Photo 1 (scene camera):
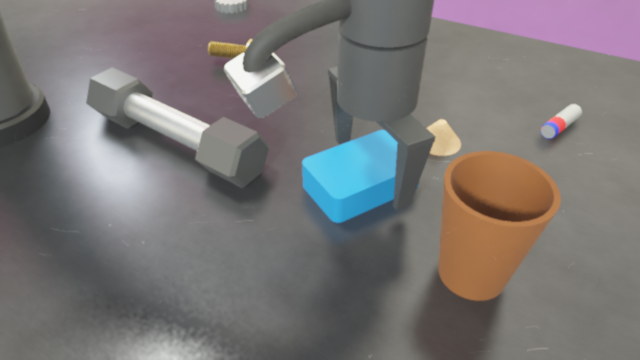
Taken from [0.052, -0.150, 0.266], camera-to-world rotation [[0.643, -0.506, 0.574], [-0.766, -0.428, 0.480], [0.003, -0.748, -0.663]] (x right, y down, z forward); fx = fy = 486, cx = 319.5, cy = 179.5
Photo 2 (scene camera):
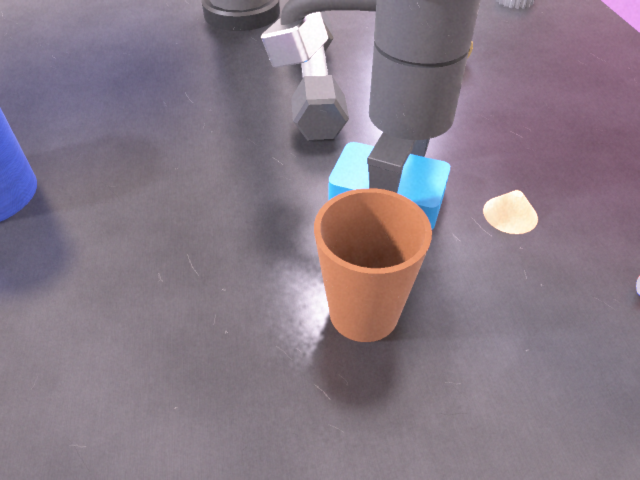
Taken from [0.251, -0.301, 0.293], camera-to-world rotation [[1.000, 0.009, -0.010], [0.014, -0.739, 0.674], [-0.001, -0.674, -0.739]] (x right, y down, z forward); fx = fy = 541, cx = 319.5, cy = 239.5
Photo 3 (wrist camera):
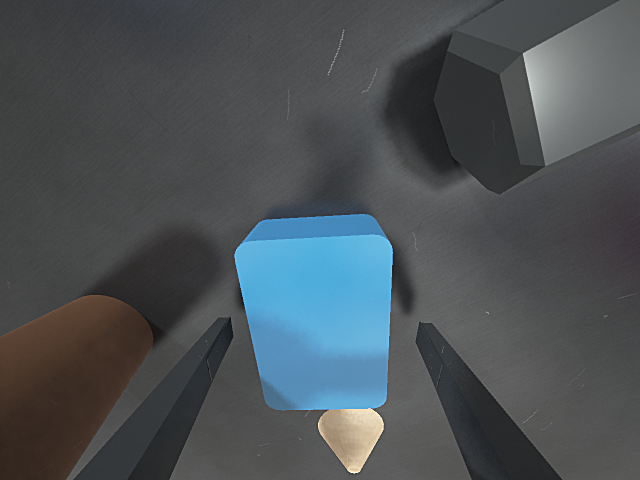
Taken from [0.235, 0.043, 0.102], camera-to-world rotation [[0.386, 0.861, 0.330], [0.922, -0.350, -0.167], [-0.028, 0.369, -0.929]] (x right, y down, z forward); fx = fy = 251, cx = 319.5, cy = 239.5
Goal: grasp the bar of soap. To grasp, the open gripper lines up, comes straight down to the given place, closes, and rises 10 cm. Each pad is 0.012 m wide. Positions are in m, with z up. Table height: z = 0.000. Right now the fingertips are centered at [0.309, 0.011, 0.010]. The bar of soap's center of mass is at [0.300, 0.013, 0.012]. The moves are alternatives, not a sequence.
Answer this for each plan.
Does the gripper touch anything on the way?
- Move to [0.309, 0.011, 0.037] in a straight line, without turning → No
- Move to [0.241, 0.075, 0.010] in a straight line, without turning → Yes
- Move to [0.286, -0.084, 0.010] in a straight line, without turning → Yes
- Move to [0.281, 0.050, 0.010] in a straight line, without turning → Yes
